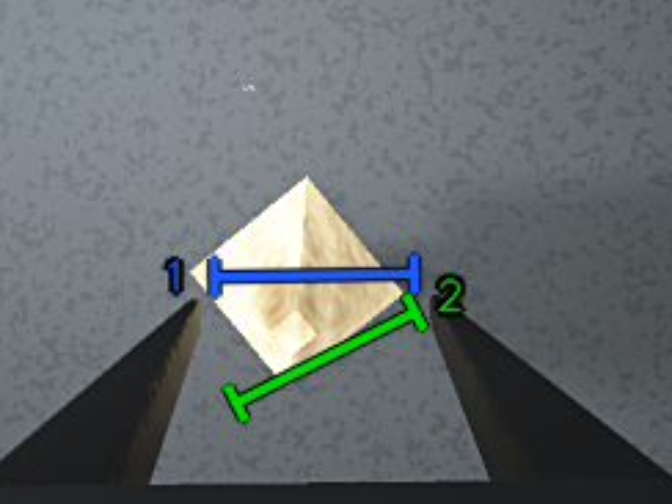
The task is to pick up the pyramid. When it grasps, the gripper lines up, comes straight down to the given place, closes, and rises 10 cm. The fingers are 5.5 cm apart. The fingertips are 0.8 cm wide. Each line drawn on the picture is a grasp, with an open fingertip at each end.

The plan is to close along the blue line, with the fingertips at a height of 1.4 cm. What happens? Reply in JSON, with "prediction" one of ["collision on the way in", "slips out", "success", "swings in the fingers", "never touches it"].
{"prediction": "slips out"}
